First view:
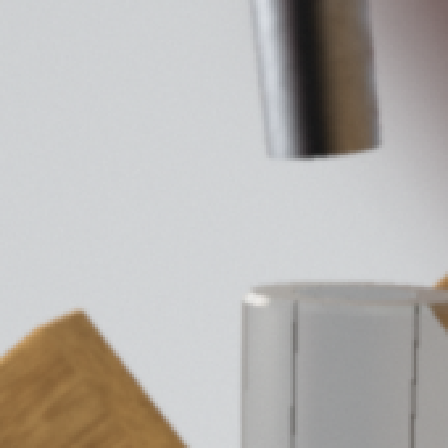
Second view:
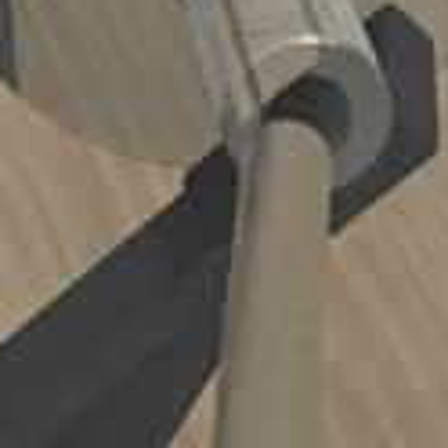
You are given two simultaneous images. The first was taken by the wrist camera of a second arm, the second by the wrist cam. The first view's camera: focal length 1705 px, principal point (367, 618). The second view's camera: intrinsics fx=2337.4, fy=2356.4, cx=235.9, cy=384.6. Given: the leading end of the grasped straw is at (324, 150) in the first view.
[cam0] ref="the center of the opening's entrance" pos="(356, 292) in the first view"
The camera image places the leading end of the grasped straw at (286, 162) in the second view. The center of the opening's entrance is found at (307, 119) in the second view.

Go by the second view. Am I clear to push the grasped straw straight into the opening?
No. Swing the grasped straw's tail end 8° to the right and 4° away from the viewer, pivoting on its tip. Shift the grasped straw 2 mm to the right and 1 mm away from the viewer. Then push it straight in.
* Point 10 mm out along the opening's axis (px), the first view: (361, 89)
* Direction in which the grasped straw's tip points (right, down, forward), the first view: [0.09, 0.92, 0.38]
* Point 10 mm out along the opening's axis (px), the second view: (328, 181)
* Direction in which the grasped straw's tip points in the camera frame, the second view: [0.05, -0.48, 0.88]
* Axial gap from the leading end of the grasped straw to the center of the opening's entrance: 7 mm
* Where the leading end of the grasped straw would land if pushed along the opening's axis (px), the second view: (273, 119)
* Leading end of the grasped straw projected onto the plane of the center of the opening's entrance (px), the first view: (321, 295)
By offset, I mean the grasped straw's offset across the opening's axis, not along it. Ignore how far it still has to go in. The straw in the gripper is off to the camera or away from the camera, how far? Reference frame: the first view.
To the camera, 2 mm.
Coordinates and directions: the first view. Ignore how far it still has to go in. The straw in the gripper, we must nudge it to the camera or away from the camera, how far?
Away from the camera, 2 mm.
